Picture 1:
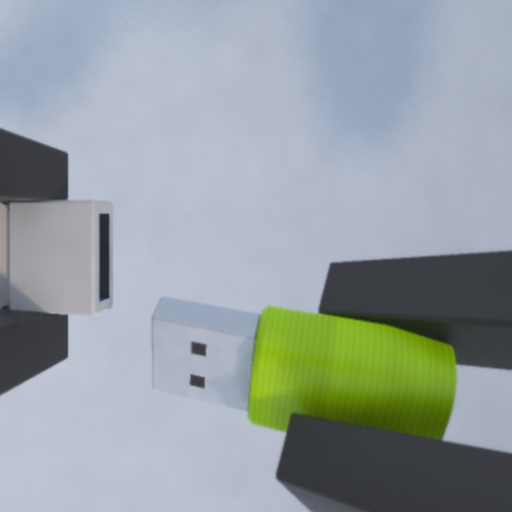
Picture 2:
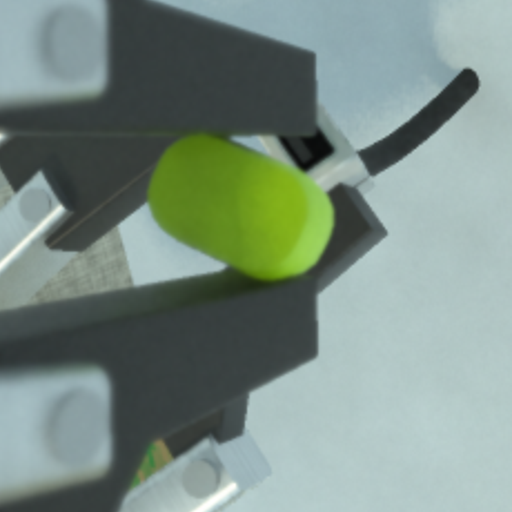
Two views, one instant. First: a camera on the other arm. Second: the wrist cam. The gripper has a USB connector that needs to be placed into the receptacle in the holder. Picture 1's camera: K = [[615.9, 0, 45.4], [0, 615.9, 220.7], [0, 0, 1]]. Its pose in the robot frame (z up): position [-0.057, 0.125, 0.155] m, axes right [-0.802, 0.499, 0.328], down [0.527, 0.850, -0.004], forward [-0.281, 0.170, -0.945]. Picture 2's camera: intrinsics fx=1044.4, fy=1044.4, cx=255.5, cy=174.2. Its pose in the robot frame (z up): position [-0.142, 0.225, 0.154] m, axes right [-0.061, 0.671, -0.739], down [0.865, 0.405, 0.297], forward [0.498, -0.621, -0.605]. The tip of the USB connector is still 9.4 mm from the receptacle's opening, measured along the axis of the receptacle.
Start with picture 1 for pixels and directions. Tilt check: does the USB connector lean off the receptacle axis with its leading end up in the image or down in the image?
up
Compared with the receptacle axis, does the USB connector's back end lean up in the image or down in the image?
down
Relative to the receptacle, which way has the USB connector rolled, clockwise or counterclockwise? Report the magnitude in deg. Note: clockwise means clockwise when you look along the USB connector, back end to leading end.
counterclockwise, 31°
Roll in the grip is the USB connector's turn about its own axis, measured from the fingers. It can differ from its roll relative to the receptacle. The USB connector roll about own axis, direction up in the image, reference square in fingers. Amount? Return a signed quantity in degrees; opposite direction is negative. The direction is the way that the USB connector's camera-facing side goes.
24
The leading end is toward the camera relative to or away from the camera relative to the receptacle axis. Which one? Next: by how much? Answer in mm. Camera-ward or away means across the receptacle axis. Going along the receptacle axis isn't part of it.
toward, 6 mm
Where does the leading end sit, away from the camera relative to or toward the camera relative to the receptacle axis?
toward
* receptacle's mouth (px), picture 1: (104, 256)
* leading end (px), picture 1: (156, 343)
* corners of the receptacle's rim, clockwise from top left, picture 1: (98, 213), (109, 213), (109, 298), (98, 302)
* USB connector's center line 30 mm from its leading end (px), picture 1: (431, 401)
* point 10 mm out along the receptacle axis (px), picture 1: (173, 258)
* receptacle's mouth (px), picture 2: (290, 122)
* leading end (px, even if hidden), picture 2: (271, 216)
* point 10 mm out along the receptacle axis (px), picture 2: (274, 101)
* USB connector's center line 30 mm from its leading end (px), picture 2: (229, 202)
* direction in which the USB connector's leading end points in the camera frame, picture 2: [0.13, 0.08, 0.99]
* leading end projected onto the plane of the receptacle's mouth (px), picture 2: (287, 227)
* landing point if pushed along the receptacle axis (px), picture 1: (86, 337)
